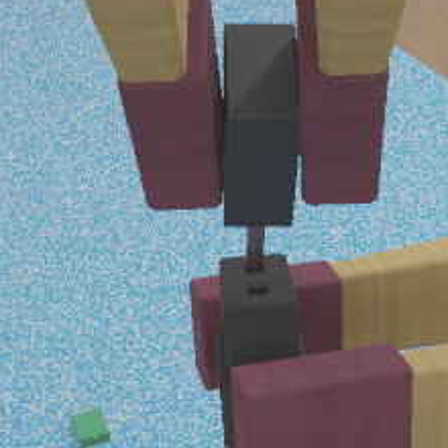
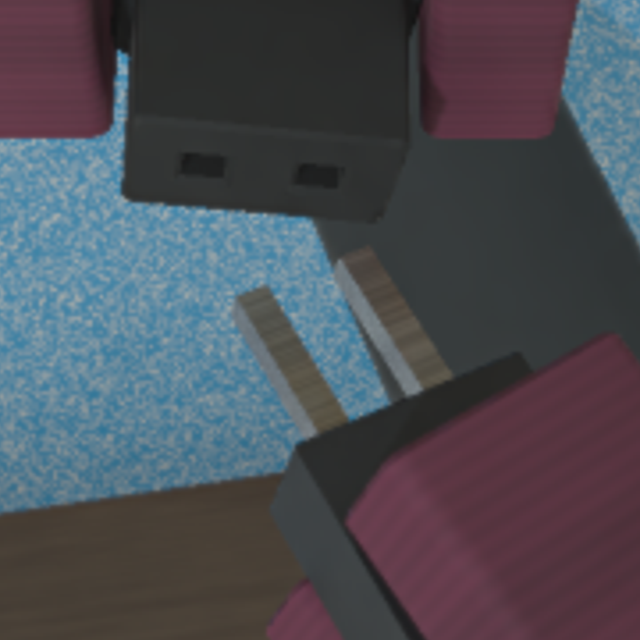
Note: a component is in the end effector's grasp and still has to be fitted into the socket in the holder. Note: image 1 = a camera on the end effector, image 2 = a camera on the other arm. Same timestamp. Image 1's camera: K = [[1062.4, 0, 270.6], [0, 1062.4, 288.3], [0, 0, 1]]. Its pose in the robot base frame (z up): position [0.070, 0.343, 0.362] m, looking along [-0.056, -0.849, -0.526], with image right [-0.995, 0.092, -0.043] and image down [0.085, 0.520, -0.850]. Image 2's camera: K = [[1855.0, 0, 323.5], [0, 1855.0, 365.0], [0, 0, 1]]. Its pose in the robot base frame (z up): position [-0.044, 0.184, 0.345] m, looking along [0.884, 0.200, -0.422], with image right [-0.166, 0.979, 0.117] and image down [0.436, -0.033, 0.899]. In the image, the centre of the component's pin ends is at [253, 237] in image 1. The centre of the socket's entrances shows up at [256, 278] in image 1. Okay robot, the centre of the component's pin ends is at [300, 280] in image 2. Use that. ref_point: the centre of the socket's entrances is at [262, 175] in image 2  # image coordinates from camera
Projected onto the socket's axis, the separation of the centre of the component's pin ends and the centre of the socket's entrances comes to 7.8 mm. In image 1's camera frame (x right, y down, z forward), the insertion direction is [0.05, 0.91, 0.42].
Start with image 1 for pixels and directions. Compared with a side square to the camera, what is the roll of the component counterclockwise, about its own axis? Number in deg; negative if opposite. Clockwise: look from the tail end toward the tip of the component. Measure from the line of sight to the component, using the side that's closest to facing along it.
3.9

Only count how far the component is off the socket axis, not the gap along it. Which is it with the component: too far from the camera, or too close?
Too close to the camera, 2.7 mm.
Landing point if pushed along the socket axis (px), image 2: [301, 180]
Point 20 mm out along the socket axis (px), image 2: [257, 442]

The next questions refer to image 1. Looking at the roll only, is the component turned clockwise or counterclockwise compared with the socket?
Clockwise

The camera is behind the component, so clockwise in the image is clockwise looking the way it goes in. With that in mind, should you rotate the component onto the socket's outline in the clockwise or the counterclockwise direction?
Rotate it in the counterclockwise direction.

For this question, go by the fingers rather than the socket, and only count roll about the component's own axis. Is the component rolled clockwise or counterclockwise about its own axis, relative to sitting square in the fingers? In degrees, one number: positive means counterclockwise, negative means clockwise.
1.7
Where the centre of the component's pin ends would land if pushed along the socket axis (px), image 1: [256, 285]
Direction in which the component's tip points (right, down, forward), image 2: [-0.49, -0.80, 0.36]
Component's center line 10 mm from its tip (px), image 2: [374, 400]
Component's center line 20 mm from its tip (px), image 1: [258, 141]

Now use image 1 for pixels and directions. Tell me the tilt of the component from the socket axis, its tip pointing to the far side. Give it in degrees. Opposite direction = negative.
29.1

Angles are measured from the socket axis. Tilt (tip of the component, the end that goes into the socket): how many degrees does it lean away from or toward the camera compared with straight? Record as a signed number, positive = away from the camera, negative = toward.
29.1°
